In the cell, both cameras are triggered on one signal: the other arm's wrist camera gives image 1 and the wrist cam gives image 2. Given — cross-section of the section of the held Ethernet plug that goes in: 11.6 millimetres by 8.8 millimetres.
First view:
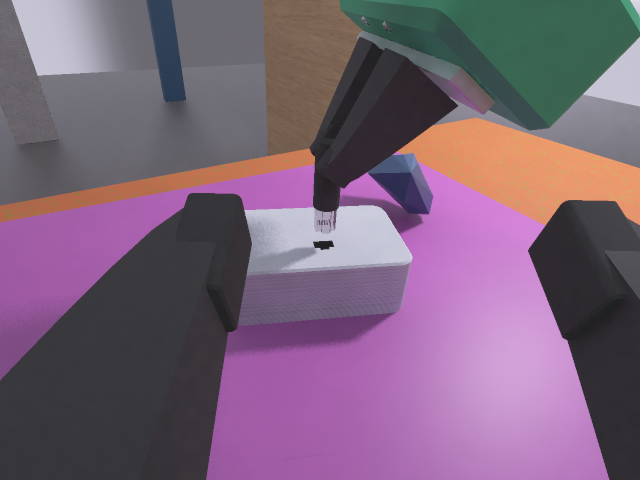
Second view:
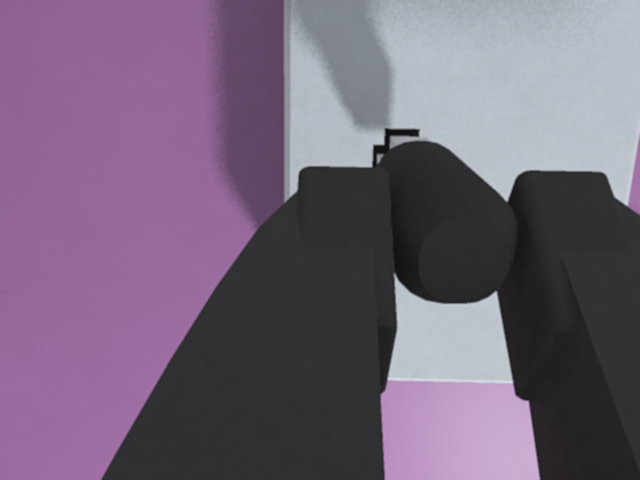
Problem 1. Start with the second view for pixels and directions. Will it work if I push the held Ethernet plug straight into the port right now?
Yes. It's lined up and straight, so guide it straight in.
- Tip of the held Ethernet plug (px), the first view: (324, 228)
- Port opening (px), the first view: (323, 244)
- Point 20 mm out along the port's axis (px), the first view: (325, 215)
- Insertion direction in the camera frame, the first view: [-0.04, 0.83, 0.55]
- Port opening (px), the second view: (400, 158)
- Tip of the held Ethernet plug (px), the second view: (406, 168)
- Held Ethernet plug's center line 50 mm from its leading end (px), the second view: (459, 254)
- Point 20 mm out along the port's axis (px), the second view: (412, 177)
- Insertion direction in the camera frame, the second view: [0.02, -0.29, 0.96]
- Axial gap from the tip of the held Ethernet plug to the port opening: 11.1 mm
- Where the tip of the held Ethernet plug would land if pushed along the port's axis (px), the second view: (400, 158)
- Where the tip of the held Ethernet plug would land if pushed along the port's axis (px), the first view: (323, 244)
